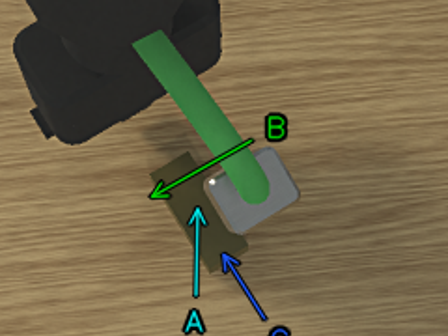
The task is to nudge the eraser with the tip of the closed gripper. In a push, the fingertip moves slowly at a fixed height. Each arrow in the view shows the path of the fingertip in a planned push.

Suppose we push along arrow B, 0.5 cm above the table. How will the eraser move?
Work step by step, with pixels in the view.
The push goes from (251, 140) to (152, 196).
In the view, it goes mostly left.
The center of mass is at (199, 212).
The push's line passes above the center of mass.
Pushing left, above the center of mass, turns it counterclockwise.
Answer: It slides, and turns counterclockwise by about 50° (seen from above).
